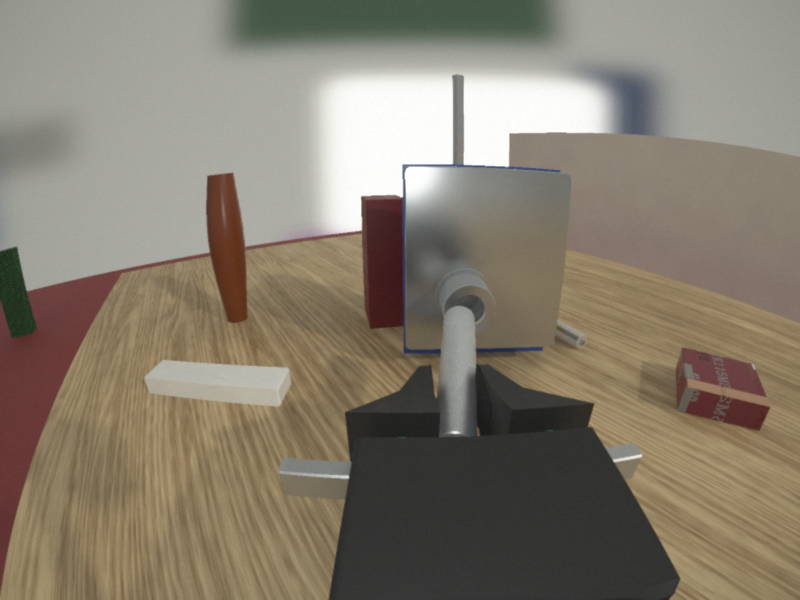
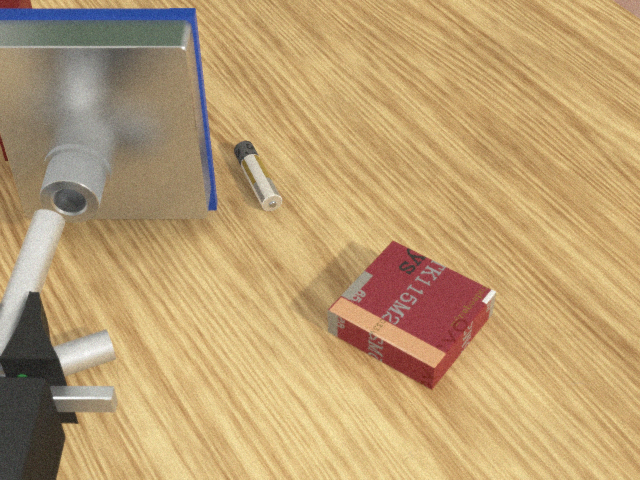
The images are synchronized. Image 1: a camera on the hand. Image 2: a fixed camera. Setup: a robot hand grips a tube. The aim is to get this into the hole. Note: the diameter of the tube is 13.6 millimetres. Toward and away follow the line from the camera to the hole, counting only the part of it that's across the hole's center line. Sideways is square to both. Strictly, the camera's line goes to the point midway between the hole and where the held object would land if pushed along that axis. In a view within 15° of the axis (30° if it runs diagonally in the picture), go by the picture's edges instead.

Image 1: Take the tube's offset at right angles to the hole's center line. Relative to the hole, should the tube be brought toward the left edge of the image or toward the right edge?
It should be brought toward the right edge.
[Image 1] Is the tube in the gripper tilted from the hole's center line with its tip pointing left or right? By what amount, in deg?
10 degrees right
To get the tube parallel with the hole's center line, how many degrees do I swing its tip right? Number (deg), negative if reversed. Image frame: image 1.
-10
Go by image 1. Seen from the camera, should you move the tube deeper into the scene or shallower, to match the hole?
Deeper
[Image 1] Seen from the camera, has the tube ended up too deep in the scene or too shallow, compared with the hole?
Too shallow
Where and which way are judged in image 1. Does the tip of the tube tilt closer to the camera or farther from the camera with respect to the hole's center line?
Closer
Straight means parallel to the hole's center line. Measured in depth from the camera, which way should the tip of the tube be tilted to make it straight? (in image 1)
Away from the camera
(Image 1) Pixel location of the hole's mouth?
[469, 310]
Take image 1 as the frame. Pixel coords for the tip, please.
[459, 319]
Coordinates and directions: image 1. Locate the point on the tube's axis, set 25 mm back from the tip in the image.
[458, 353]
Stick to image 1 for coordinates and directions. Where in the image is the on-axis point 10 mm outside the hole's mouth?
[473, 319]
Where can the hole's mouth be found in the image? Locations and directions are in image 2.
[69, 202]
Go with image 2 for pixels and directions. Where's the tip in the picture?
[49, 219]
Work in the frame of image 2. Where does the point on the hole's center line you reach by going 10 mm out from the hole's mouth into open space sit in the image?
[64, 218]
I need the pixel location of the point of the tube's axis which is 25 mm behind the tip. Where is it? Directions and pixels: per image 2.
[31, 267]
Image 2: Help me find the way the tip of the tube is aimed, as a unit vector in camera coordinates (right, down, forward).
[0.14, -0.81, 0.56]
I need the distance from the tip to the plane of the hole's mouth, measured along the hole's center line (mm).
10
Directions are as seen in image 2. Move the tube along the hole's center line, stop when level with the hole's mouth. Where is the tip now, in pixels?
[54, 202]
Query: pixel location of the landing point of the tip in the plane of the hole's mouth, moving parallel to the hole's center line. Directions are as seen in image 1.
[456, 310]
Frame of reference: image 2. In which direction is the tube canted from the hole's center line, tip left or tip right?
Right
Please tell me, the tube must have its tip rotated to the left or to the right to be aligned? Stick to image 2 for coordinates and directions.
To the left.
